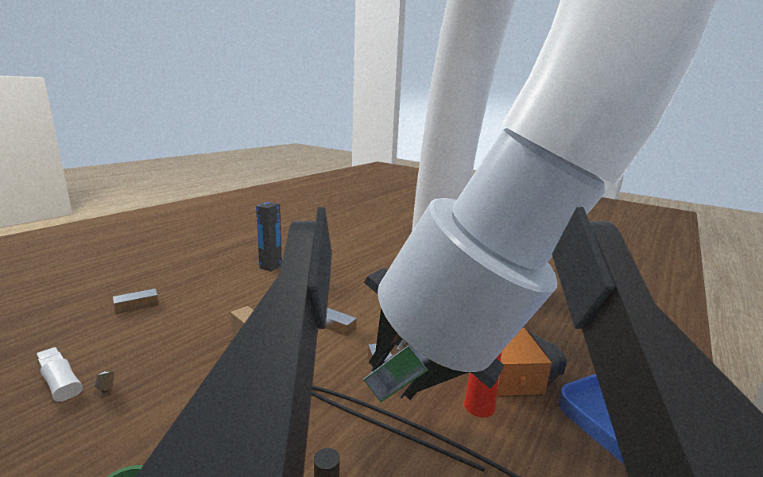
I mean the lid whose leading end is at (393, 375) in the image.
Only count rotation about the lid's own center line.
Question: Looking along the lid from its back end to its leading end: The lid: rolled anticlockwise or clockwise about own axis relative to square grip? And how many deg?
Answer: Anticlockwise, 14°

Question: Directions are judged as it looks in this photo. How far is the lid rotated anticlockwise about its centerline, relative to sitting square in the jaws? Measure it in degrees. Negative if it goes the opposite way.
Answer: -14

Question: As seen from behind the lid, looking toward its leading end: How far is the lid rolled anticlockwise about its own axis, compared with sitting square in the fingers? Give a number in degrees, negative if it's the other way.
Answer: 14
